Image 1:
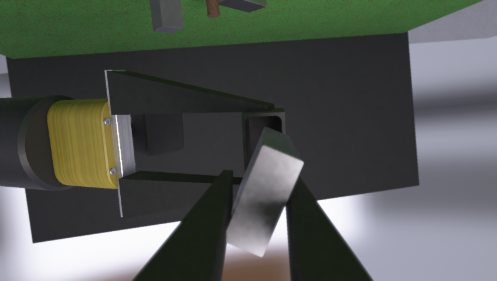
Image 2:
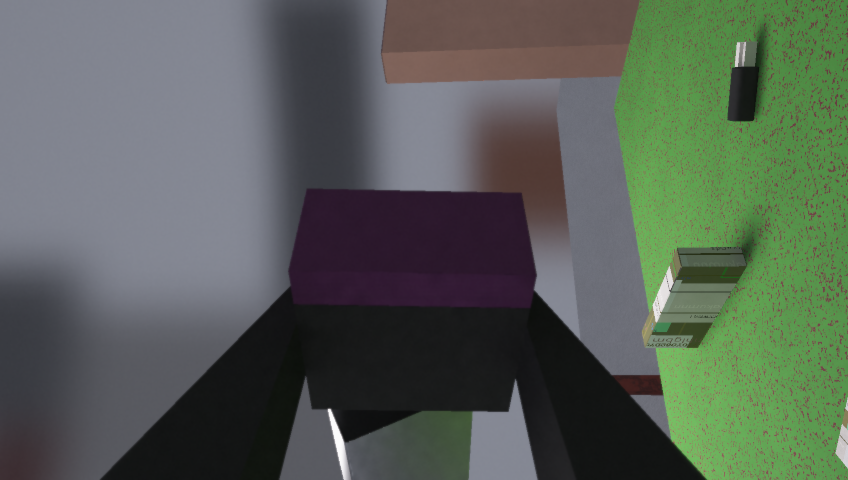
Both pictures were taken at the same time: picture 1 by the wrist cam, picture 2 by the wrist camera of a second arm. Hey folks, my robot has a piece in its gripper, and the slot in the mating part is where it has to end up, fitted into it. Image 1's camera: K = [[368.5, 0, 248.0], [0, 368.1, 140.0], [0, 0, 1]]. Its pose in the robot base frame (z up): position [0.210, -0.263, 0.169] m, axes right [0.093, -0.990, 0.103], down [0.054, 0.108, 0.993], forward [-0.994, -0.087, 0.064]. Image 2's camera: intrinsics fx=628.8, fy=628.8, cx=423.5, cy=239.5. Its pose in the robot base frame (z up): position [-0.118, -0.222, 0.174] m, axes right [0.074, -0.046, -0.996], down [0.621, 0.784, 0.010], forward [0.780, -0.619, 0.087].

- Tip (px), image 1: (264, 161)
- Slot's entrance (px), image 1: (264, 152)
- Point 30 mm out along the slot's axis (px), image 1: (263, 165)
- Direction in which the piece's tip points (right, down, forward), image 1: [0.05, -0.12, 0.99]
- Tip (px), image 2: (400, 392)
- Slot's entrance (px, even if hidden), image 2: (411, 367)
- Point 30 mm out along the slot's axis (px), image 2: (410, 435)
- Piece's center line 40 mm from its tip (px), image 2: (406, 471)
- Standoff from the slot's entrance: 10.2 mm
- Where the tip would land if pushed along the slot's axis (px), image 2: (400, 367)
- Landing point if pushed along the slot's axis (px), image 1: (264, 157)

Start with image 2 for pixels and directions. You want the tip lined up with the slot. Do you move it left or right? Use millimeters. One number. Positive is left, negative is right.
-2.6

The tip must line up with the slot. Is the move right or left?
Right

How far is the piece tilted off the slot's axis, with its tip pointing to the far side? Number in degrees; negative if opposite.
-0.6

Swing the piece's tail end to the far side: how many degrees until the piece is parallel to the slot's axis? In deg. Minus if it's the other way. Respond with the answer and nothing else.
-0.6

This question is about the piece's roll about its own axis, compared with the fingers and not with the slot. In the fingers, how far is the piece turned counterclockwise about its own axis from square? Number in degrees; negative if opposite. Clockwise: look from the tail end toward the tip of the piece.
-20.5

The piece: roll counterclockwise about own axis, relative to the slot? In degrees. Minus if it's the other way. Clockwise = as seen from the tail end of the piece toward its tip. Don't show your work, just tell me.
-25.2

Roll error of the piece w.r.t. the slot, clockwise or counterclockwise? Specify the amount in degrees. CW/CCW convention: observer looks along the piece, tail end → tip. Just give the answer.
Clockwise, 25.2°

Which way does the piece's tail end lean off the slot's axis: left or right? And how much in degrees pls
Right, 2.5°

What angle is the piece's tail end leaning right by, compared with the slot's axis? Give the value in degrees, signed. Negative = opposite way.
+2.5
